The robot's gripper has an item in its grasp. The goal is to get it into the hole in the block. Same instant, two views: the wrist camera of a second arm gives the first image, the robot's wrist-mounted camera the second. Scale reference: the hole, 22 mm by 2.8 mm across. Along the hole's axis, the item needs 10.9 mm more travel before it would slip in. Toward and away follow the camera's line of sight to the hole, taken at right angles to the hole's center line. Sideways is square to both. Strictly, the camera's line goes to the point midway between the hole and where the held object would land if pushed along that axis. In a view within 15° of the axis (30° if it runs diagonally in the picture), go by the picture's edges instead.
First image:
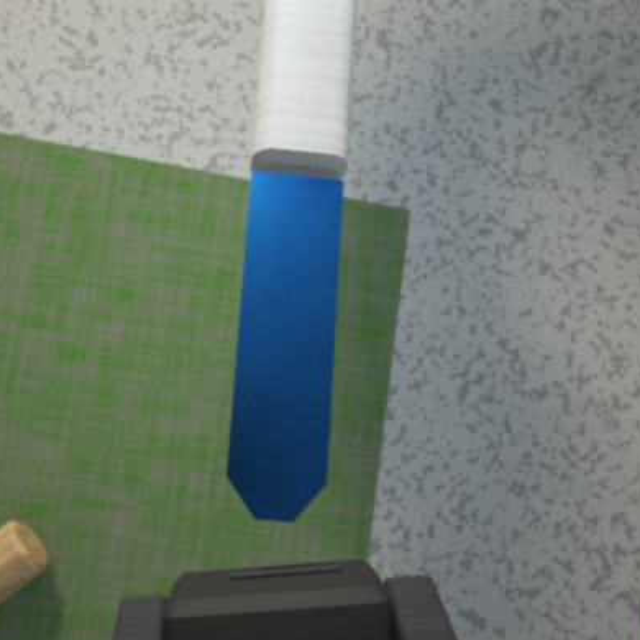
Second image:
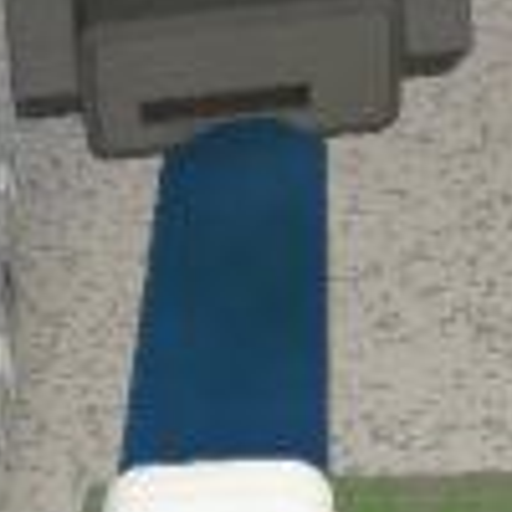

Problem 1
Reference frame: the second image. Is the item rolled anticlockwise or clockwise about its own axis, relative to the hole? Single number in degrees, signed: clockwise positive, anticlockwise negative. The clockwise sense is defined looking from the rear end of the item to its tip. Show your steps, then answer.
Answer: Across its tip, its midline runs from (216, 124) to (276, 118)
Matched to the hole, that would run from (215, 122) to (276, 120)
So it's rolled about 4° anticlockwise
Answer: -4
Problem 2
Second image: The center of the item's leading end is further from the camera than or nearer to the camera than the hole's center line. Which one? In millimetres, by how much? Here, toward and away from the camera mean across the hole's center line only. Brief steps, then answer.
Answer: The second image: tip at (246, 121), hole at (225, 106)
The first image: tip at (273, 520), hole at (285, 572)
Let g be the gap along the axis, d the offset away from the second image's camera, and s the offset to the right in the second image
s ≈ 1.7 mm
In the second image it looks 2.8 mm out along the axis: 0.32 g + 0.95 d - 0.01 s = 2.8
In the first image it looks 9.8 mm out along the axis: 0.94 g + 0.33 d - 0.12 s = 9.8
Solving: g = 10.9 mm, d = -0.7 mm
Answer: Nearer, 0.7 mm
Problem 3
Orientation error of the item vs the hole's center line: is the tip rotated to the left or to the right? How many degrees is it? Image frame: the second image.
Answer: Right, 12 degrees
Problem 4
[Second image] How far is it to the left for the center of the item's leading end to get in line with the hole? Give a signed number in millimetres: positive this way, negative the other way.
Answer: 1.7
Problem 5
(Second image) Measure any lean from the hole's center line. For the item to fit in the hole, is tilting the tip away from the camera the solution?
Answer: Yes
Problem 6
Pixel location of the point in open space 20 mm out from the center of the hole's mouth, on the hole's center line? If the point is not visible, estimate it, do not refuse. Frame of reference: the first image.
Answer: (276, 473)
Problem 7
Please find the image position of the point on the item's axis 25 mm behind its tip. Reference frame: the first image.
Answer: (282, 396)
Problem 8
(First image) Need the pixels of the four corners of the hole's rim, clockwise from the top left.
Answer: (231, 574), (339, 565), (341, 571), (230, 579)
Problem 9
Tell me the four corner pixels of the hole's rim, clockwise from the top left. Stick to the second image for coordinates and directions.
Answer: (141, 104), (308, 86), (309, 107), (142, 125)
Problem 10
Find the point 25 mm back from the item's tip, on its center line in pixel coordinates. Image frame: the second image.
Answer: (238, 227)
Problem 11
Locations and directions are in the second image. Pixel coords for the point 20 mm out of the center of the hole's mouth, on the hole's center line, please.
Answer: (244, 155)
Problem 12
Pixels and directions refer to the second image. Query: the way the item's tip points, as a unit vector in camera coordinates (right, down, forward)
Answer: [0.16, -0.66, 0.74]
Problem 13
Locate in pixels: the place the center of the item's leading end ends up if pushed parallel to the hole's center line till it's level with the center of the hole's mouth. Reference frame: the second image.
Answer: (235, 95)
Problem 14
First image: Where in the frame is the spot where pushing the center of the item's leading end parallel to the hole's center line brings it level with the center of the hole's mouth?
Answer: (278, 575)
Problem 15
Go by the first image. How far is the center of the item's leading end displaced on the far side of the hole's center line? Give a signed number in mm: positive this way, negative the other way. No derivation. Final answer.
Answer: -1.2
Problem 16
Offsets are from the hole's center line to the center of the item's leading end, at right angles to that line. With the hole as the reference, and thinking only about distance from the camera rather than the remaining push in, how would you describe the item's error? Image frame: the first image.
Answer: Closer to the camera than the target
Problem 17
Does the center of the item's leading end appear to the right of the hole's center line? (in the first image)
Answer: No
